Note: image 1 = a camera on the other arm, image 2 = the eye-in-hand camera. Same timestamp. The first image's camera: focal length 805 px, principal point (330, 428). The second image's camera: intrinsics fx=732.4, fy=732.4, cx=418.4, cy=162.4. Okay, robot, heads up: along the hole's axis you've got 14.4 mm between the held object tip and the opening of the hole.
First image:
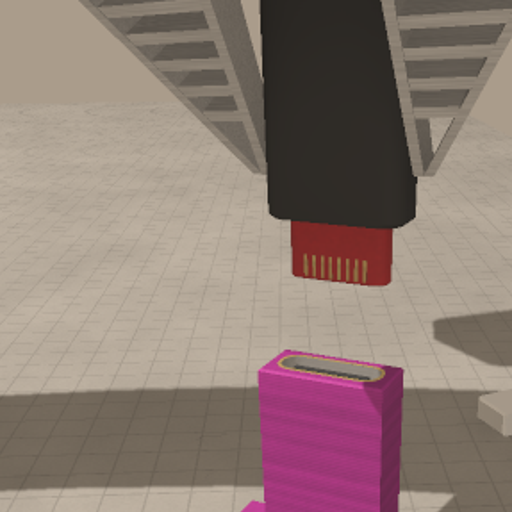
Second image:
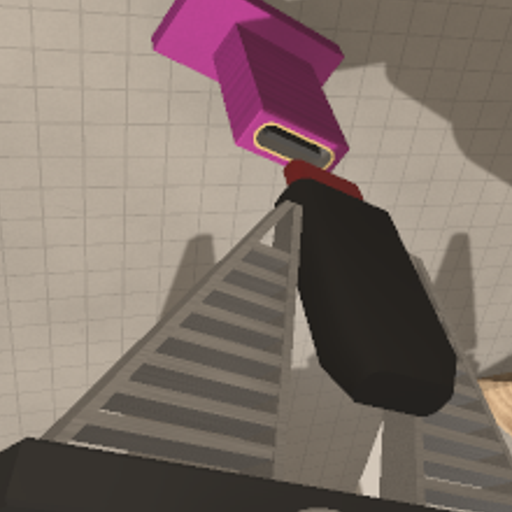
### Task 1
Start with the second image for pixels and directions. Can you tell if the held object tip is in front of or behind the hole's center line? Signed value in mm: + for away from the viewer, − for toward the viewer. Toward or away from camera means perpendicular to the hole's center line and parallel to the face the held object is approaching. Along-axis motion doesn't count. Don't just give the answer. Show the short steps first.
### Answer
The second image: leading end at (321, 180), hole at (294, 148)
The first image: leading end at (340, 278), hole at (330, 367)
Let g be the gap along the axis, d the offset away from the second image's camera, and s the offset to the right in the second image
s ≈ 2.8 mm
In the second image it looks 7.5 mm out along the axis: 0.6 g + 0.8 d - 0.01 s = 7.5
In the first image it looks 14.3 mm out along the axis: 0.92 g - 0.34 d + 0.18 s = 14.3
Solving: g = 14.5 mm, d = -1.4 mm
Answer: -1.4

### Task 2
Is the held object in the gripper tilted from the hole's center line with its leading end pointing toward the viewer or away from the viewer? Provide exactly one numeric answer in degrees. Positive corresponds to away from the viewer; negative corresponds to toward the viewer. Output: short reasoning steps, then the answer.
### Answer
If it were straight, the held object would be seen about 40° from end-on
It's seen about 40° from end-on
Its back end leans 40 - 40 = 0°
Answer: 0
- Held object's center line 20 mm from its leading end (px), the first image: (340, 147)
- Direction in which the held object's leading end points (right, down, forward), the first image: [0.01, 0.89, 0.46]
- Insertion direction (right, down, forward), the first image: [0.01, 0.89, 0.46]
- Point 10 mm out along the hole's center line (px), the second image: (305, 177)
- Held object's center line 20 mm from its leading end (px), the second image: (349, 251)
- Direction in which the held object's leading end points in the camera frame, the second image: [-0.33, -0.58, 0.74]
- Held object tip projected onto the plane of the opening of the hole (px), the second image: (305, 137)
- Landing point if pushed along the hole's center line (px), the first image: (341, 361)

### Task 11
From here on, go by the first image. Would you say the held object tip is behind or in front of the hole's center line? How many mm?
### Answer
Behind, 2.6 mm
